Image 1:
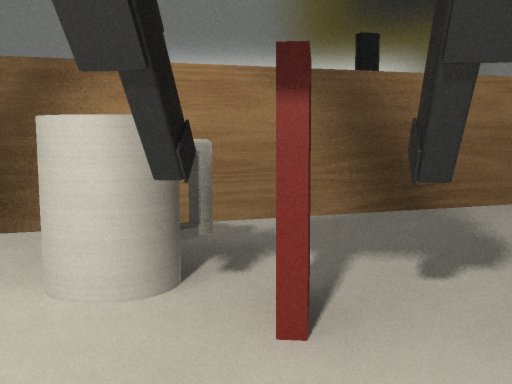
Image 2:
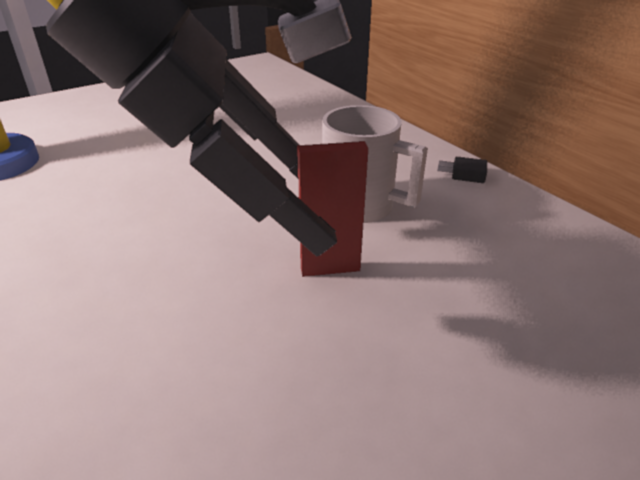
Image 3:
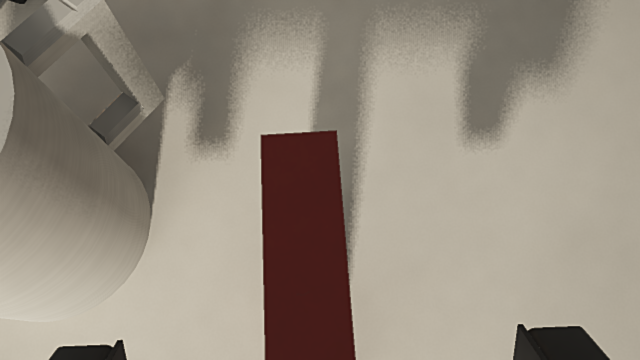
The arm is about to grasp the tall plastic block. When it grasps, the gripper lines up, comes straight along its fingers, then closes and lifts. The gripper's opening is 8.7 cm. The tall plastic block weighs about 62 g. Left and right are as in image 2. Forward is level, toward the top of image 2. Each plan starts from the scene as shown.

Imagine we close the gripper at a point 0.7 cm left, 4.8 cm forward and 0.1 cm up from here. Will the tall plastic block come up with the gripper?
No.

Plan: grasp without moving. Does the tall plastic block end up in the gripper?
Yes.

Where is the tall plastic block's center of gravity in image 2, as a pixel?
(331, 213)

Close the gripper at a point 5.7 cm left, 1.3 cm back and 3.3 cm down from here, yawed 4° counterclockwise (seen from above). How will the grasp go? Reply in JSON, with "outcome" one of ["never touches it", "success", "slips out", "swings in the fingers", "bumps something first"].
{"outcome": "never touches it"}

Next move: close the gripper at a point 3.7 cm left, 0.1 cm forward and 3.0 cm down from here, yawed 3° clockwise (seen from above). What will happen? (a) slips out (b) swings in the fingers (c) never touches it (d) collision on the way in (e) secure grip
c
